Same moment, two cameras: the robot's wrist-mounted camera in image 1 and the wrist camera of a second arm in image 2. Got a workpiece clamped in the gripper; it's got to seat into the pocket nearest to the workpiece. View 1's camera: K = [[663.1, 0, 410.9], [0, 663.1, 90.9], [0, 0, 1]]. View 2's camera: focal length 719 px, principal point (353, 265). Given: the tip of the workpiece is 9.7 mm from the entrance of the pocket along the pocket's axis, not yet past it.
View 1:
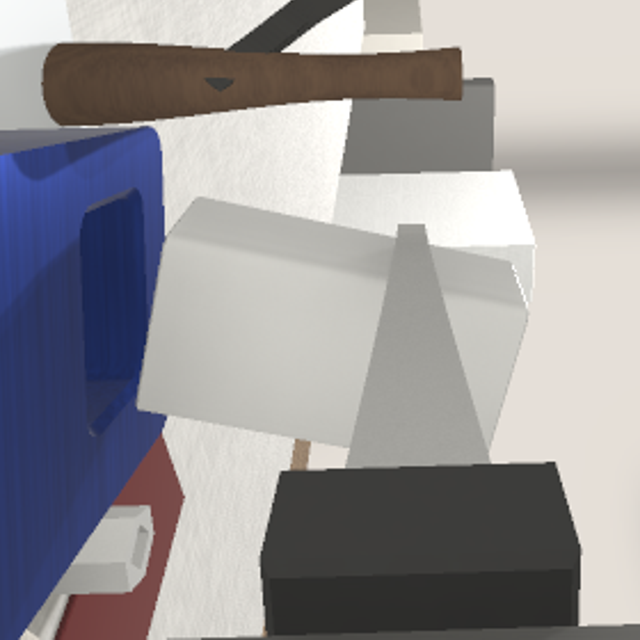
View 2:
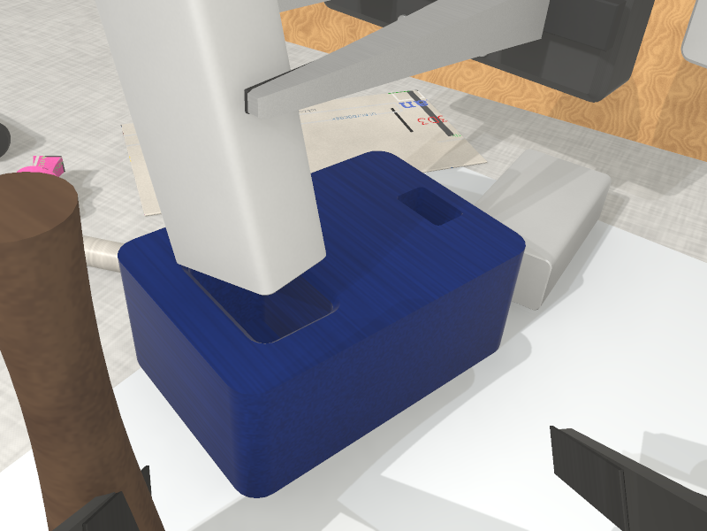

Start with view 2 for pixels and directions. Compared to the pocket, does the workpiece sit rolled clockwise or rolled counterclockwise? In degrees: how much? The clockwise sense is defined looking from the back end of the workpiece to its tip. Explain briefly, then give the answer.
Across its tip, its midline runs from (218, 278) to (279, 240)
Matched to the pocket, that would run from (214, 276) to (283, 242)
So it's rolled about 11° counterclockwise
So: 11 degrees counterclockwise

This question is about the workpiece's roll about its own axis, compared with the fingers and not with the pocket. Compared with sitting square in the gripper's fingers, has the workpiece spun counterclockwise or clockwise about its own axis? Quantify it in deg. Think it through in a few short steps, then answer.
Across its tip, its midline runs from (218, 278) to (279, 240)
Square in the fingers, that would run from (218, 278) to (279, 240)
So it's rolled about 0°
So: 0 degrees

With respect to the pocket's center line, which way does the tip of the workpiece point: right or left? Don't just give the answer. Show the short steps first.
Tip at (249, 259)
50 mm back along its center line: (205, 85)
If it were straight, that would be at (242, 95)
The difference has a component of 37.7 px left
At about 4.16 px/mm, that's 37.7 / 4.16 = 9.1 mm
Its back end leans asin(9.1 / 50) = 10° that way, so its tip points right
So: Right

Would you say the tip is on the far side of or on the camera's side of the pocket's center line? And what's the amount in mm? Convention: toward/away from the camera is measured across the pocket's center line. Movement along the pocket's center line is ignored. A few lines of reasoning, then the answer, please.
View 2: tip at (249, 259), pocket at (258, 282)
View 1: tip at (168, 297), pocket at (118, 302)
Let g be the gap along the axis, d the offset away from view 2's camera, and s the offset to the right in view 2
s ≈ -2.3 mm
In view 2 it looks 6.5 mm out along the axis: 0.76 g + 0.65 d = 6.5
In view 1 it looks -0.8 mm across the axis (down is positive): 0.97 d - 0.23 s = -0.8
Solving: g = 9.7 mm, d = -1.4 mm
So: 1.4 mm to the camera's side

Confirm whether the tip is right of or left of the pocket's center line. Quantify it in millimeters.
2.3 mm left

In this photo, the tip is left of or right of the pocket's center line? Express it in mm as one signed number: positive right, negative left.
-2.3

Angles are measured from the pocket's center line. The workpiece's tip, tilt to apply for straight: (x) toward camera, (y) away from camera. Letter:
y

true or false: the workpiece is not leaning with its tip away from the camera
true

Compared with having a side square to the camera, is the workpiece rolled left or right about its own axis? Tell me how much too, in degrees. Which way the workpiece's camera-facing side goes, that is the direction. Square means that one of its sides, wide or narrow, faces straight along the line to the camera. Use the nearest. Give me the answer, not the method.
36 degrees right
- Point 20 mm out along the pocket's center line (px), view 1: (211, 300)
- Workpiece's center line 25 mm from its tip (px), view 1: (281, 319)
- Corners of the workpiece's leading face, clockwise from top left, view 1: (198, 194), (171, 345), (134, 412), (163, 238)
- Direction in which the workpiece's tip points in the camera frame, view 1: [-0.97, -0.22, -0.07]
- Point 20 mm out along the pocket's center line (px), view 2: (257, 226)
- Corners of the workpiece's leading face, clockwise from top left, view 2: (175, 262), (235, 227), (328, 255), (267, 297)
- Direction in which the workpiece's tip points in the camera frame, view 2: [0.15, 0.86, 0.49]
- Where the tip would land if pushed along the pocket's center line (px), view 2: (251, 285)
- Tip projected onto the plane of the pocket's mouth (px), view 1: (123, 298)
